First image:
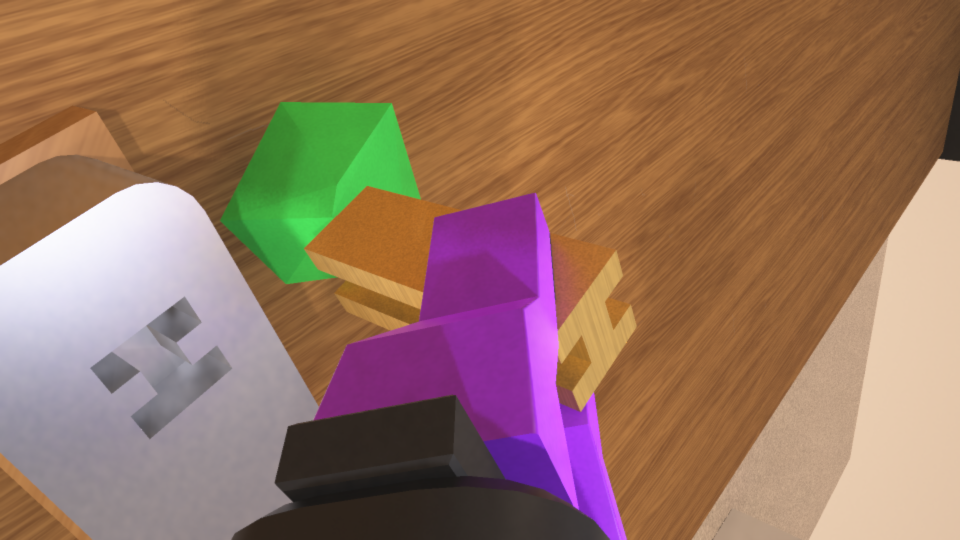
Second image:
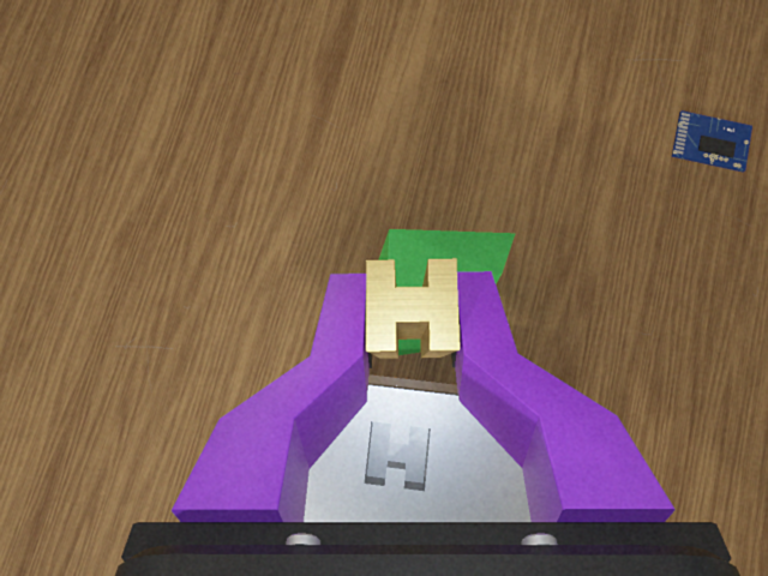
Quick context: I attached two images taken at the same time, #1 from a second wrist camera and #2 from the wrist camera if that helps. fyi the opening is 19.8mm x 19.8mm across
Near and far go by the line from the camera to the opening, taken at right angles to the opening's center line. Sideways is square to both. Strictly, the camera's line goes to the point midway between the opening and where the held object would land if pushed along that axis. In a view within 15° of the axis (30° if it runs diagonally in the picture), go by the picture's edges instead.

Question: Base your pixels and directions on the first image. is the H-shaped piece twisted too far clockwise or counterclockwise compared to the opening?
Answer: counterclockwise
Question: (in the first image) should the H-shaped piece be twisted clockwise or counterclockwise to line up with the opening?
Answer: clockwise
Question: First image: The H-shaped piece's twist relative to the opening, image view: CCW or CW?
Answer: CCW
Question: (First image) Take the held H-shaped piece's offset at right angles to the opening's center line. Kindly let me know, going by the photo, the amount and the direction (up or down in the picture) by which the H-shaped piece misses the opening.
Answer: Up, 36.5 mm
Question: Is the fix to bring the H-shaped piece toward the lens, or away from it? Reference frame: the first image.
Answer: Toward the lens, 19.0 mm.
